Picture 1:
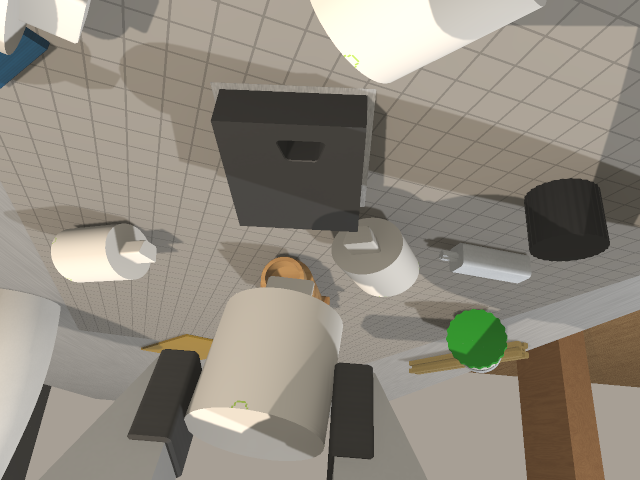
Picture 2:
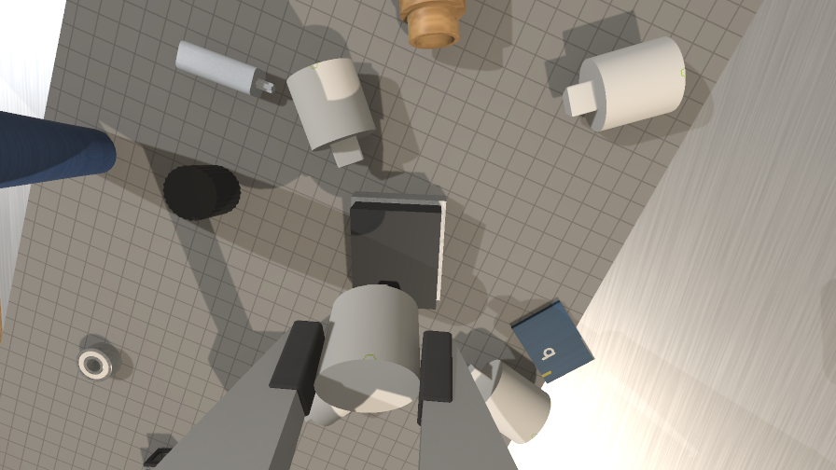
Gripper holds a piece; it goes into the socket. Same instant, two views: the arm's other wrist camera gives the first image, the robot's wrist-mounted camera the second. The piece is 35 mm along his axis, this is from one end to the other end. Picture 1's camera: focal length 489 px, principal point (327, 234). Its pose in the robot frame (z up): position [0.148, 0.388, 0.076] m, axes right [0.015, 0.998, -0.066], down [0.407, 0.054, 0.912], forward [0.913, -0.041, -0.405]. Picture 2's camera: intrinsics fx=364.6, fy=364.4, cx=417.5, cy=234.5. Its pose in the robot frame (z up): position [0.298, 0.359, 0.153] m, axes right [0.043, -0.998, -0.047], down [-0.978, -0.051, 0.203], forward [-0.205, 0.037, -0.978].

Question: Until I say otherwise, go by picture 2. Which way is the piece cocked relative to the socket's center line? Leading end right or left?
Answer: left
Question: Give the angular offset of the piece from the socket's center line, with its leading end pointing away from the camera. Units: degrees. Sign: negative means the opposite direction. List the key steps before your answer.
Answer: If it were straight, the piece would be seen about 31° from end-on
It's seen about 42° from end-on
Its rear end leans 42 - 31 = 11° away from the camera, so its leading end points toward the camera
Final answer: -11
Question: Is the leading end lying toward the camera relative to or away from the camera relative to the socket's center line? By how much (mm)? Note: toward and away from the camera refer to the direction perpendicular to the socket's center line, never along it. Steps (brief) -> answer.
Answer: Picture 2: leading end at (377, 291), socket at (388, 288)
Picture 1: leading end at (292, 286), socket at (301, 151)
Let g be the gap along the axis, d the offset away from picture 2's camera, and s the offset to the right in picture 2
s ≈ -3.5 mm
In picture 2 it looks 1.8 mm out along the axis: 0.5 g + 0.87 d + 0.02 s = 1.8
In picture 1 it looks 30.6 mm out along the axis: 0.74 g - 0.67 d - 0.07 s = 30.6
Solving: g = 28.3 mm, d = -14.1 mm
Final answer: 14.1 mm toward
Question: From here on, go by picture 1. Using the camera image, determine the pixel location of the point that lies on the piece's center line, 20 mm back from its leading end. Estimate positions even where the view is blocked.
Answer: (272, 363)
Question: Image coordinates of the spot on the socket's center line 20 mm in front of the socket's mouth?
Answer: (292, 221)
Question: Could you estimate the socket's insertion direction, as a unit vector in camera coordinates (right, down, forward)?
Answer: [0.07, -0.84, 0.54]
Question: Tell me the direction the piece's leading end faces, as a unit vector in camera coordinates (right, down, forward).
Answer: [0.15, -0.70, 0.70]
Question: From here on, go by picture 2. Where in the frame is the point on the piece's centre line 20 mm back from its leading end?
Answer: (372, 339)
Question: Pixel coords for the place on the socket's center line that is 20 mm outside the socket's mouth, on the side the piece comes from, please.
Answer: (381, 315)
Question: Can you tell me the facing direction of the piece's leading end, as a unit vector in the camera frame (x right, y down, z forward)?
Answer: [-0.03, -0.54, 0.84]
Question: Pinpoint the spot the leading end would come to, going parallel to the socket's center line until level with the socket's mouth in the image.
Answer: (388, 256)
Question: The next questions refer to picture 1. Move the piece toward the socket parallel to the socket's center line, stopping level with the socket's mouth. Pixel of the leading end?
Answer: (303, 189)
